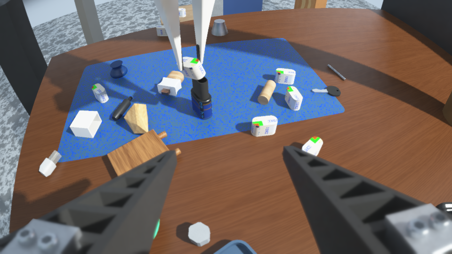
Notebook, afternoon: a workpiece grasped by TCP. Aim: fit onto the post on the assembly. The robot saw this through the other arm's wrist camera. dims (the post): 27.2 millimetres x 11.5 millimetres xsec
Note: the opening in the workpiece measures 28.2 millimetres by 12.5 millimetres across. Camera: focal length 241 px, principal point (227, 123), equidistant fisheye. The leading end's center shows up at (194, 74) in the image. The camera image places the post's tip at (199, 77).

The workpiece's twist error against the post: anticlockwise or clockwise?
The twist error is anticlockwise.

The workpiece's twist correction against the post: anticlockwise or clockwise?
The twist correction is clockwise.

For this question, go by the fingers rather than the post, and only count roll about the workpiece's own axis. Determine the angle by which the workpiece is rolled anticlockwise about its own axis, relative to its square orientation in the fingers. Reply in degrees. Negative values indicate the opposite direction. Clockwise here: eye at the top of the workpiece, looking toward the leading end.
20

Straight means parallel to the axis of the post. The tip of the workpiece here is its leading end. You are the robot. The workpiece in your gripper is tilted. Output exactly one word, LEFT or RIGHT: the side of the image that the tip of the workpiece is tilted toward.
RIGHT

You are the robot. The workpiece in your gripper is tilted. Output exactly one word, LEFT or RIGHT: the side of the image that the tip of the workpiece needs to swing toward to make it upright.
LEFT

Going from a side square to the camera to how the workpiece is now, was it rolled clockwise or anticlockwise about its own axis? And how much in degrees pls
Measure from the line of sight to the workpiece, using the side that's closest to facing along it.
Anticlockwise, 31°

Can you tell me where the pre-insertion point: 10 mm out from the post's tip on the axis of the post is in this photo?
(198, 70)

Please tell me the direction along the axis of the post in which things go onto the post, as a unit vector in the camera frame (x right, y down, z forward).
[-0.01, 0.69, 0.73]

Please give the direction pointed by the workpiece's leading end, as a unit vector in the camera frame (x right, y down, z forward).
[0.32, 0.58, 0.75]

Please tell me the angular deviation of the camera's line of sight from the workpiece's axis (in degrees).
55°

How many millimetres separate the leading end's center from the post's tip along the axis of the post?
8 mm

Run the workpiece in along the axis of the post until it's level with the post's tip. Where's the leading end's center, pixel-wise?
(195, 79)

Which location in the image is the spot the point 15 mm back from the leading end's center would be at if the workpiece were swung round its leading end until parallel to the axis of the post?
(193, 63)
